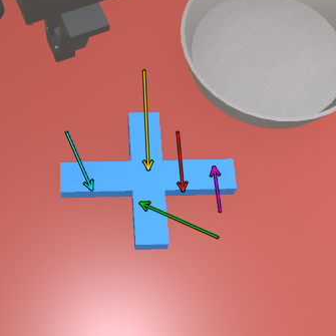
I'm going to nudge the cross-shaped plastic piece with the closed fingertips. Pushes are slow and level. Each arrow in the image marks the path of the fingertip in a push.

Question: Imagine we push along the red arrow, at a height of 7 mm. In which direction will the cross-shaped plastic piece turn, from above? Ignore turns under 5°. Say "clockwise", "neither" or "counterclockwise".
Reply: clockwise
